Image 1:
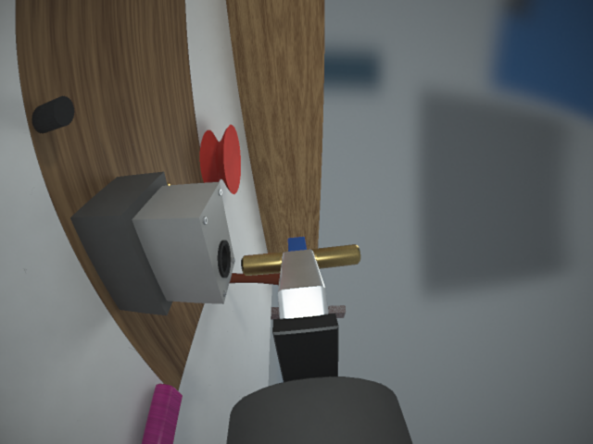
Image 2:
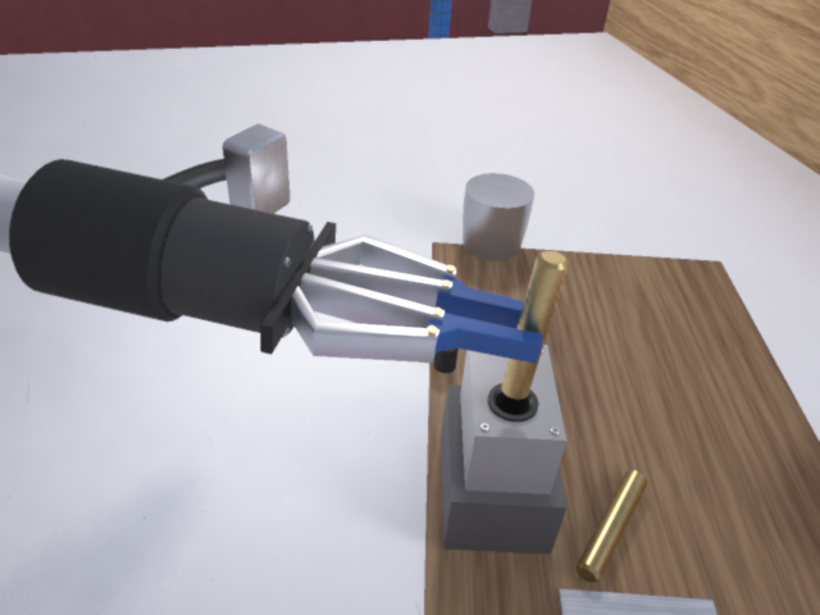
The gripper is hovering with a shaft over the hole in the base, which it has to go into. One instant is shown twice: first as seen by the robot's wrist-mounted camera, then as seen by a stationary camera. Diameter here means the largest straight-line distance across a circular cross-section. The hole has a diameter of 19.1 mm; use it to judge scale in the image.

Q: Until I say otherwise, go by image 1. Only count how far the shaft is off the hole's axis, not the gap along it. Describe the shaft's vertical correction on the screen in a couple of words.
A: Move it up
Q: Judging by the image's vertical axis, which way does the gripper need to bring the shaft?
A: Up
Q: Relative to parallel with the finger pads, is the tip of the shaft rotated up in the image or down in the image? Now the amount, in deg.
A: 0 deg
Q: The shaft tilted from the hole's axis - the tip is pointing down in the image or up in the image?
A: down
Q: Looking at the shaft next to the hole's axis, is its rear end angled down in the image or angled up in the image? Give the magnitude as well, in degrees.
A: up, 5 deg
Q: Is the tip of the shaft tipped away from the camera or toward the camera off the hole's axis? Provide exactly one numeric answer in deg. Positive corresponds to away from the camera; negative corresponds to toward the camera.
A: -1
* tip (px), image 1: (242, 265)
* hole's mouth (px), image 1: (226, 258)
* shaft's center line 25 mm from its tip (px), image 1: (276, 262)
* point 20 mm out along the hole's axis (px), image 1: (252, 258)
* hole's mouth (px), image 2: (513, 400)
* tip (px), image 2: (514, 391)
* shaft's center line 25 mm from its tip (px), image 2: (524, 356)
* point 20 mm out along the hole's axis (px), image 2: (519, 374)
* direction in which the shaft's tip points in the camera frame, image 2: [-0.12, 0.80, 0.59]
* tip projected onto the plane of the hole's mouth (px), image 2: (511, 407)
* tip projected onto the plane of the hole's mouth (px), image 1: (226, 265)
